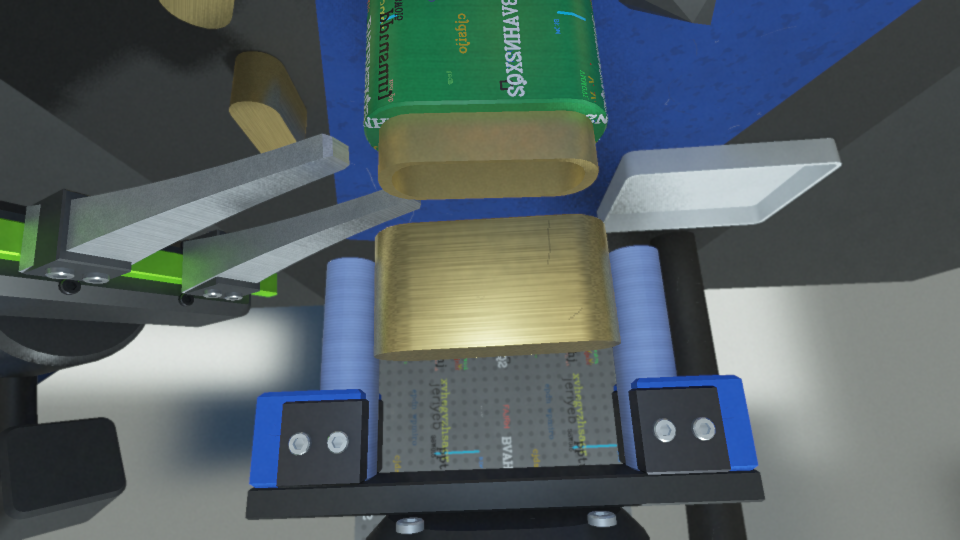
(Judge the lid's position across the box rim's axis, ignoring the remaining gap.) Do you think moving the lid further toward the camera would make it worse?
No

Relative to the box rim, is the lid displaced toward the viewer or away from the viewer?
Away from the viewer

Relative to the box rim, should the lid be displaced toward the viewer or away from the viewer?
Toward the viewer

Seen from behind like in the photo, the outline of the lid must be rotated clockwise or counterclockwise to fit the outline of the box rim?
clockwise
